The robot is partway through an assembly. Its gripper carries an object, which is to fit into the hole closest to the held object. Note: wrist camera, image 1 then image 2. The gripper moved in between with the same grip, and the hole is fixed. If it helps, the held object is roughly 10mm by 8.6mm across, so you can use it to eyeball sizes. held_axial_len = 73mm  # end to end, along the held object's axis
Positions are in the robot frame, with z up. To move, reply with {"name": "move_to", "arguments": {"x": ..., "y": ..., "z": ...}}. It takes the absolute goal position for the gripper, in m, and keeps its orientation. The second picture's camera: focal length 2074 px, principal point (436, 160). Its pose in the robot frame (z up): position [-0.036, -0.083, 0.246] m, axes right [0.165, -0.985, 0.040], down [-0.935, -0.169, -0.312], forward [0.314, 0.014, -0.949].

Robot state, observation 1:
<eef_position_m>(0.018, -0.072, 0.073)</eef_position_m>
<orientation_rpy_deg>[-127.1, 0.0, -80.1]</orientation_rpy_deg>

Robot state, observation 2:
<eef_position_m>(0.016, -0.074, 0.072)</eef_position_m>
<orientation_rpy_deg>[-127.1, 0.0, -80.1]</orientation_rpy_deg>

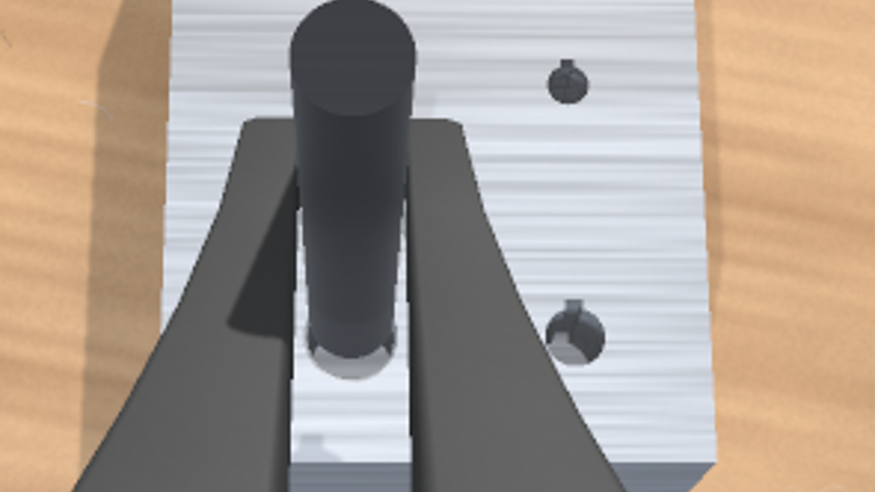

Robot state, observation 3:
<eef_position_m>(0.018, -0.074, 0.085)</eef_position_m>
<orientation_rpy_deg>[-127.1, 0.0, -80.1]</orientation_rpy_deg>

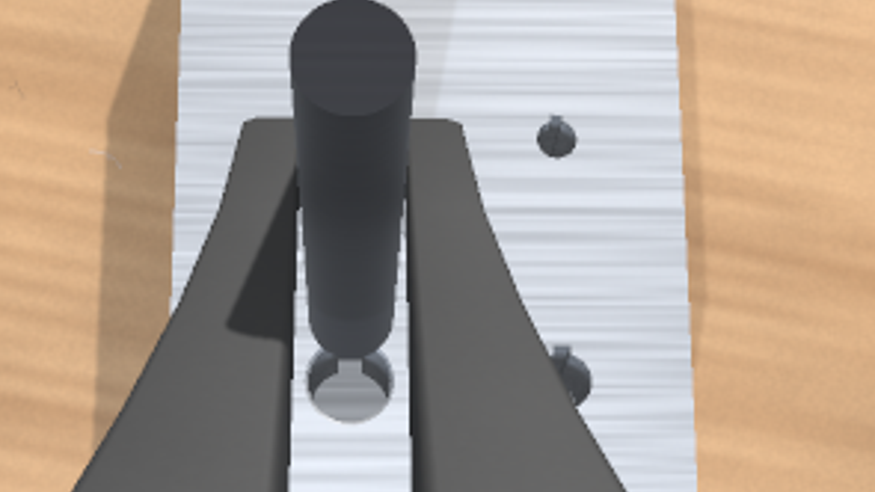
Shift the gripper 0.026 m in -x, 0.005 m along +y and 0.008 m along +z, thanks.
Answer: {"name": "move_to", "arguments": {"x": -0.008, "y": -0.069, "z": 0.093}}
